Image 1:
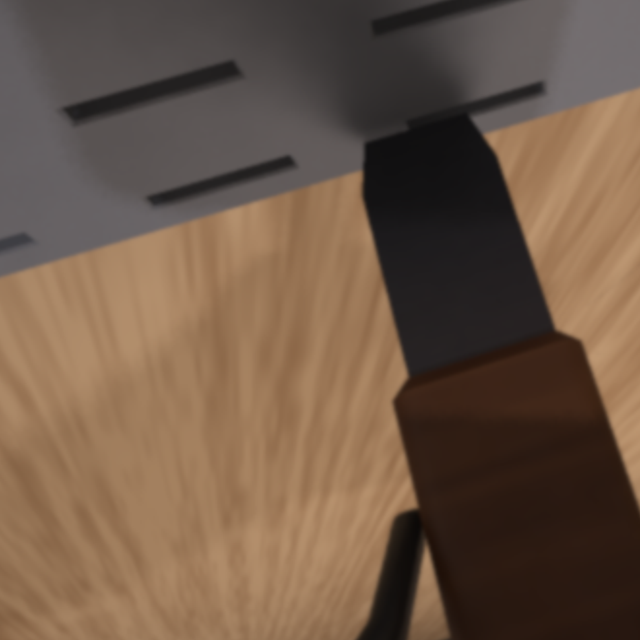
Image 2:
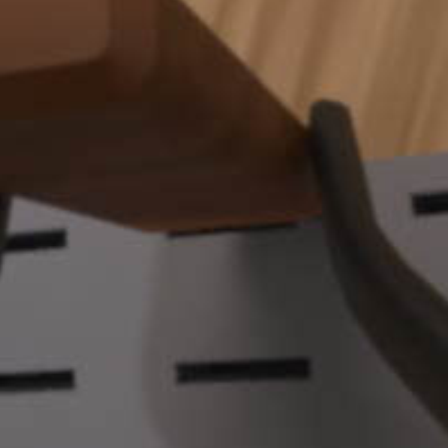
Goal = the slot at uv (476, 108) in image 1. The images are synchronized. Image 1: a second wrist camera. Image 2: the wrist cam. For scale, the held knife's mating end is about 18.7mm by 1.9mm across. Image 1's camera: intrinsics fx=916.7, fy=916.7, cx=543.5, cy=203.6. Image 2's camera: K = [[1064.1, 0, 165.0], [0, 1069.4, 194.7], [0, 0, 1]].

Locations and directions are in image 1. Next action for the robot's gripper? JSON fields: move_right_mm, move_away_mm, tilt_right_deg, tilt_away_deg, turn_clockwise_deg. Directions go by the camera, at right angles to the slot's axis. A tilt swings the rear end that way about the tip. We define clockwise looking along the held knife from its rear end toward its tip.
{"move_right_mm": 8.8, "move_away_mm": 0.4, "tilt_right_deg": 0, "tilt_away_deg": -2, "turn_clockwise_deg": 0}
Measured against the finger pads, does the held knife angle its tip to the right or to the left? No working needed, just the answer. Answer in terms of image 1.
left
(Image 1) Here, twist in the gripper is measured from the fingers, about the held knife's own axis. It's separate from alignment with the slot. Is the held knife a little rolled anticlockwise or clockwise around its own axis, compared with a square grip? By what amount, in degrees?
3° anticlockwise
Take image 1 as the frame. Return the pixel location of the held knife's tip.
[416, 129]
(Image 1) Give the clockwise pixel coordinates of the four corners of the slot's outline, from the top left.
[405, 122], [543, 82], [544, 94], [409, 133]
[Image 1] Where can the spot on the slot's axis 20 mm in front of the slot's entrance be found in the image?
[517, 231]
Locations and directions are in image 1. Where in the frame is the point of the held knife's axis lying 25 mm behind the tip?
[464, 292]
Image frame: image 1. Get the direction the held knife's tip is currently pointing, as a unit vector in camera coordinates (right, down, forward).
[-0.30, -0.86, 0.42]
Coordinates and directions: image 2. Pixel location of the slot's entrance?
[230, 222]
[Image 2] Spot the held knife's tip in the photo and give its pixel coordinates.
[288, 218]
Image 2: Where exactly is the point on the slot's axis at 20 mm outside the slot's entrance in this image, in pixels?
[192, 213]
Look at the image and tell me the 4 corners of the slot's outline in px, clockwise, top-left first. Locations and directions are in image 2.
[165, 218], [296, 206], [297, 226], [166, 238]
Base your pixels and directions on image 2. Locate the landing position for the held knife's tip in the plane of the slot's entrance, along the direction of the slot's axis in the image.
[289, 219]
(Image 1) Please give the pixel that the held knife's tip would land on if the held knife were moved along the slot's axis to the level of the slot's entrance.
[415, 125]
